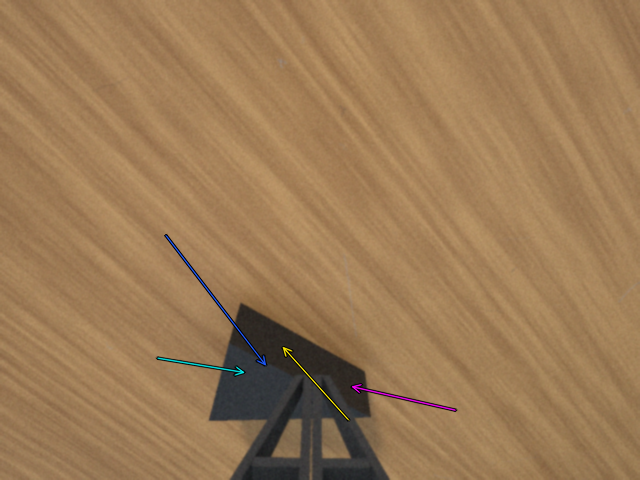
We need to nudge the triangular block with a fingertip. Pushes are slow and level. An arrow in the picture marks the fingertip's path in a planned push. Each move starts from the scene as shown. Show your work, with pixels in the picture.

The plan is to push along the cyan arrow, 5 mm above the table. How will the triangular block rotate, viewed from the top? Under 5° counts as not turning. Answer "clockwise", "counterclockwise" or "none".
Center of mass: [273, 371]
Path: [157, 358] to [243, 372]
Looking along the push, its line passes 9 mm right of the center of mass.
Pushing on the right turns it counterclockwise.
Answer: counterclockwise

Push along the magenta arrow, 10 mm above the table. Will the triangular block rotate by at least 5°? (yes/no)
Center of mass: [273, 371]
Path: [455, 410] to [352, 386]
The line of the push goes through the center of mass.
That leaves almost no lever to turn it.
Answer: no
